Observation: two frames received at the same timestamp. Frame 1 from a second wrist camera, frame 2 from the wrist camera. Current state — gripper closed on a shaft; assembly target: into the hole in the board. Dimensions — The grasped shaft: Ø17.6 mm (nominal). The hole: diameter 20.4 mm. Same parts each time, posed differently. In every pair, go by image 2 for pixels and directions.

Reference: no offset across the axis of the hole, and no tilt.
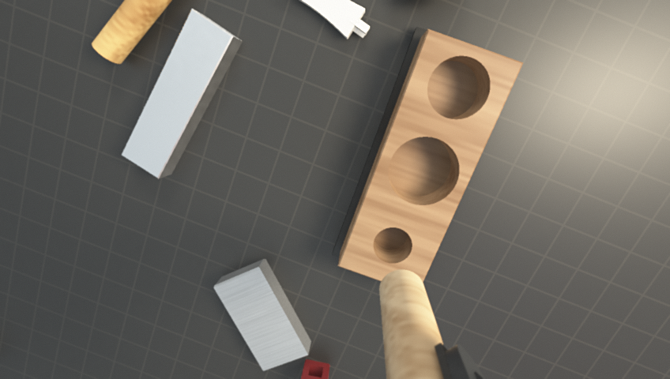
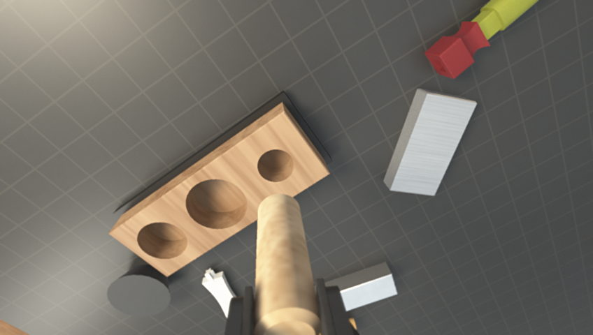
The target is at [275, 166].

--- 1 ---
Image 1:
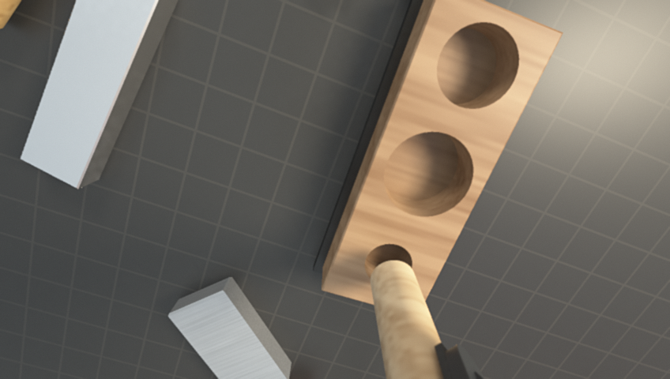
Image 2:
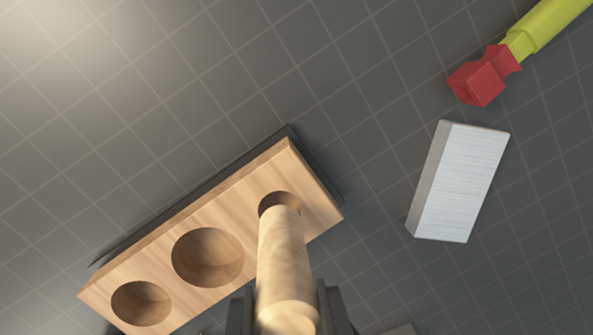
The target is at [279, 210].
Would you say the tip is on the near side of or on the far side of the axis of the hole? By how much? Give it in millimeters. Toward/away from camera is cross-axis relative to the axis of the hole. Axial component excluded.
0 mm
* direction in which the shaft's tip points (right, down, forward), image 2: [-0.10, -0.31, 0.95]
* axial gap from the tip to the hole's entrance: 9 mm

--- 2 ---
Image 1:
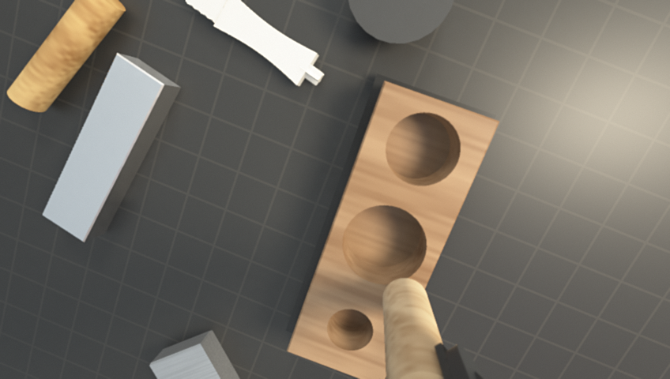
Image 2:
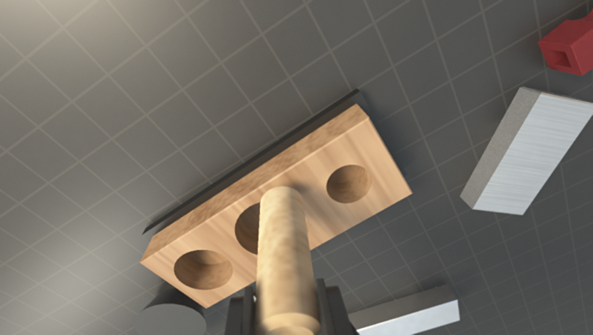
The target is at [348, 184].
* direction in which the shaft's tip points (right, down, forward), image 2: [-0.08, -0.52, 0.85]
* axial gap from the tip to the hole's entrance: 5 mm

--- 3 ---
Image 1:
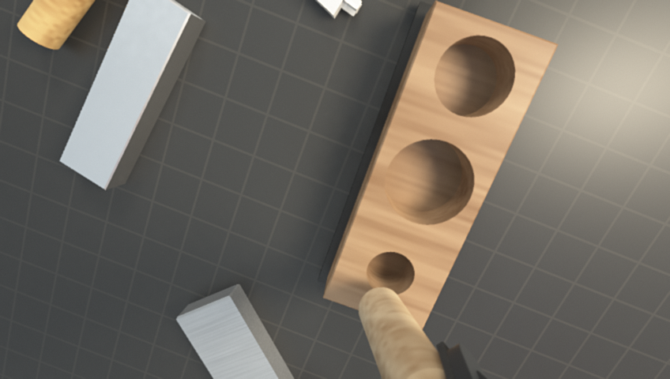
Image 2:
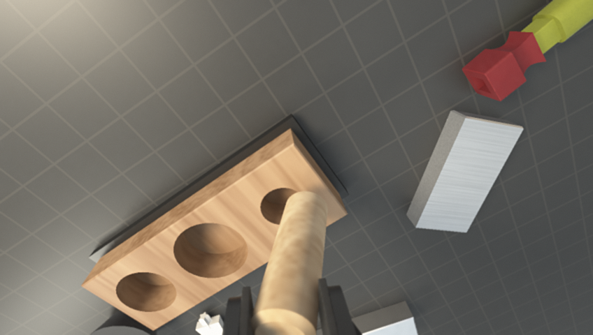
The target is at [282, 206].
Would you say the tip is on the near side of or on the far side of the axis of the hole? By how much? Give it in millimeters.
4 mm to the near side
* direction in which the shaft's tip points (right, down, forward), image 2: [0.14, -0.46, 0.88]
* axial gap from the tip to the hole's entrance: 8 mm

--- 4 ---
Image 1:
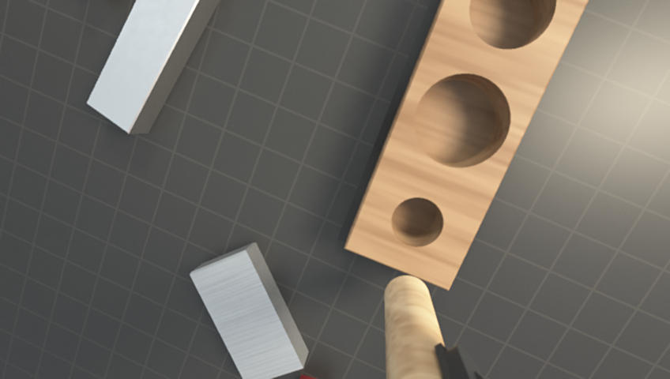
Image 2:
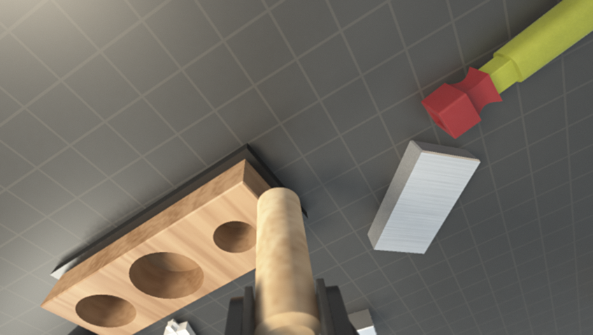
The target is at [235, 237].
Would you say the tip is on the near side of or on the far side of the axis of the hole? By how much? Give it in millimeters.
23 mm to the near side
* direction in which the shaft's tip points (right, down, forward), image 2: [-0.11, -0.50, 0.86]
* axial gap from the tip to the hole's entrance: 3 mm

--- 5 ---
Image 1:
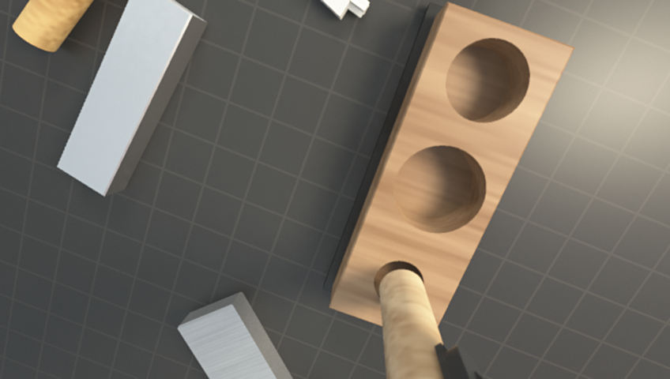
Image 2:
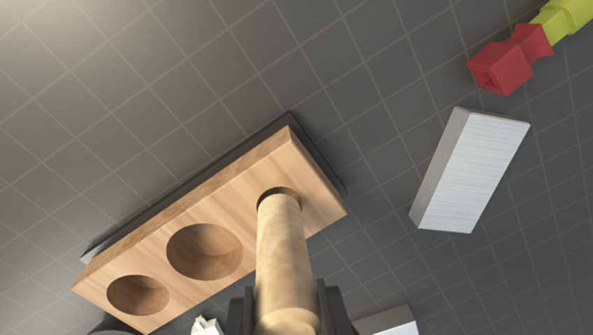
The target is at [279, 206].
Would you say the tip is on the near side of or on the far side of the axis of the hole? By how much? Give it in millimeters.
1 mm to the near side
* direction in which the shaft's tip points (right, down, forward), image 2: [-0.11, -0.43, 0.89]
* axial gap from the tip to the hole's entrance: 2 mm
